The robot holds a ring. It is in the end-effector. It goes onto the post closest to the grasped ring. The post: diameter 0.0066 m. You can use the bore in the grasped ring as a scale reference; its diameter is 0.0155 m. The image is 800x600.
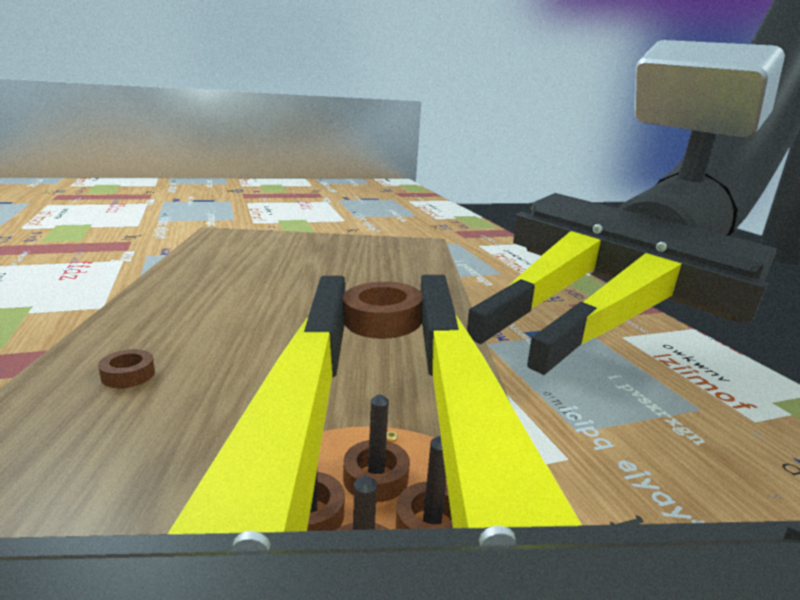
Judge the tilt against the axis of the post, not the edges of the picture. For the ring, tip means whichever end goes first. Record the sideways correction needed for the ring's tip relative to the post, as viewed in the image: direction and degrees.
Left, 3°

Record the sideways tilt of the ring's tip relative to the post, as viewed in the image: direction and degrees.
Right, 3°

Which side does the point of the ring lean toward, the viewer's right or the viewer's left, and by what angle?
The viewer's right, 3°

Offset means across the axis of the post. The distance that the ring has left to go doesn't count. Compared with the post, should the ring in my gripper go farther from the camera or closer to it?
It should go farther from the camera.

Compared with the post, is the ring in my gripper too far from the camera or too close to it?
It's too close to the camera.
